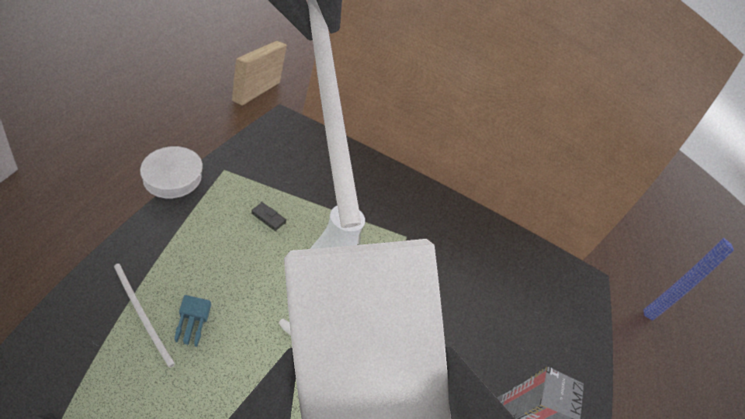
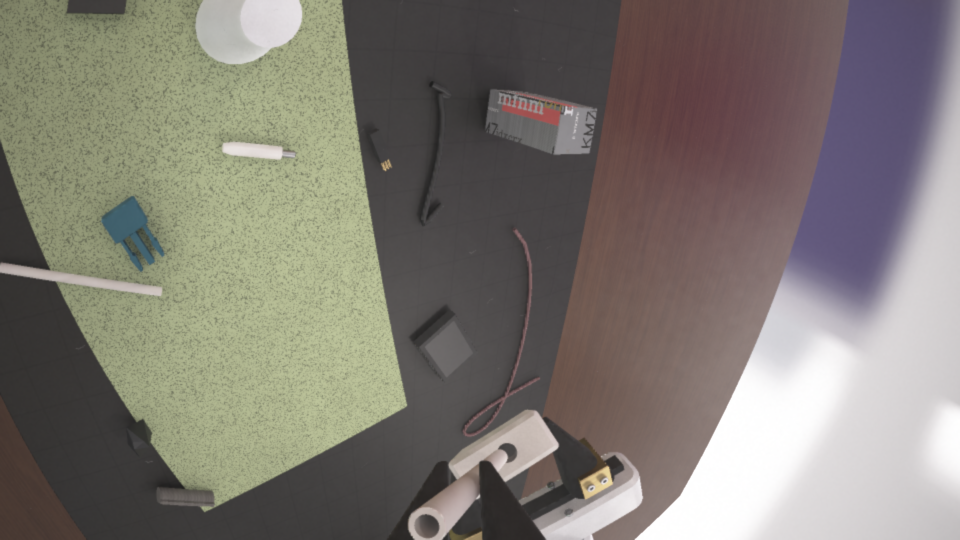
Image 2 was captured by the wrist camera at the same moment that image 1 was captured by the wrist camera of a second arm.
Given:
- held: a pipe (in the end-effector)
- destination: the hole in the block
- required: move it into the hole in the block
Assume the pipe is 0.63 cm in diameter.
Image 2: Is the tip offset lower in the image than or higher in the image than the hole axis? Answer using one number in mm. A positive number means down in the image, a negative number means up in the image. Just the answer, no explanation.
1.1

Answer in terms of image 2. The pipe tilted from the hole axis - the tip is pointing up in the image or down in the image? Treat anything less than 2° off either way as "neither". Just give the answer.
neither
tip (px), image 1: (351, 225)
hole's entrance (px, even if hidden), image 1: (363, 247)
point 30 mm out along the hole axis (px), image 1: (354, 153)
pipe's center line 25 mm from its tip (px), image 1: (338, 150)
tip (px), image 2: (499, 457)
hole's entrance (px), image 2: (507, 452)
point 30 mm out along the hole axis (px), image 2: (507, 460)
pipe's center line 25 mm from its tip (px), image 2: (492, 464)
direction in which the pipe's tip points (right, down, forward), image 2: [0.13, 0.28, 0.95]
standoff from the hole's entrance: 7.1 mm
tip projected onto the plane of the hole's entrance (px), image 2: (499, 455)
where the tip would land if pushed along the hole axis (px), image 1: (353, 248)

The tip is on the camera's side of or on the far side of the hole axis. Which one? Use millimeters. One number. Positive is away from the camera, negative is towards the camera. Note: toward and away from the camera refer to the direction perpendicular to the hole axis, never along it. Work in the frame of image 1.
0.4
